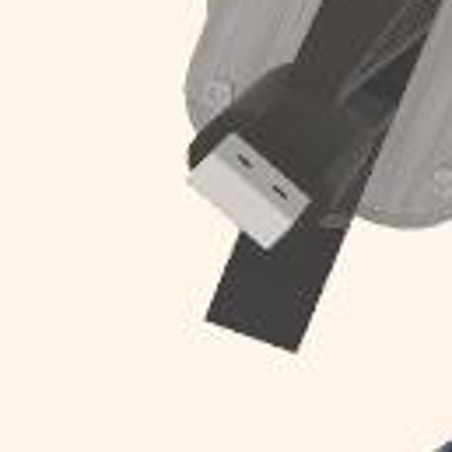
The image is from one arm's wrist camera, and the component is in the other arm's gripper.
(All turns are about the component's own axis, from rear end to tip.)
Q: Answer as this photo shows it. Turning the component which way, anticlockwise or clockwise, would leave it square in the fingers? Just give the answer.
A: anticlockwise

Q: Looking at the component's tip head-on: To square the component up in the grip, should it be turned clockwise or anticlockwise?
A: anticlockwise

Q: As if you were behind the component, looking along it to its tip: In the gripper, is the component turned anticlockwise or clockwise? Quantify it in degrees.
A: anticlockwise, 21°

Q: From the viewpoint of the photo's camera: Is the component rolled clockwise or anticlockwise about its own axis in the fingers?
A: clockwise
